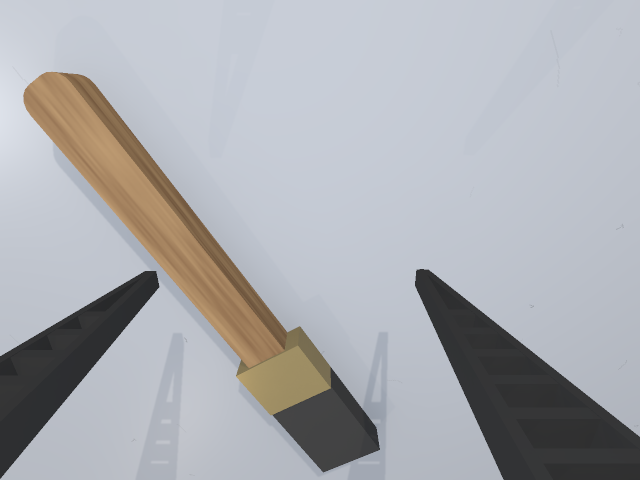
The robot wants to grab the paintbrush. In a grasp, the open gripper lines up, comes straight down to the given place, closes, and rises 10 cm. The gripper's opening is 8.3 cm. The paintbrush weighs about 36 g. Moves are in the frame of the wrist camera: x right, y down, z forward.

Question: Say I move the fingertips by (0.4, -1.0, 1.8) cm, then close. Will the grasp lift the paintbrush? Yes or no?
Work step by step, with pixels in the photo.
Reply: Open fingertips: (189, 246) and (412, 245)
Their height above the table: 0.8 cm
Way in: a finger hits the paintbrush at (174, 243).
Answer: No
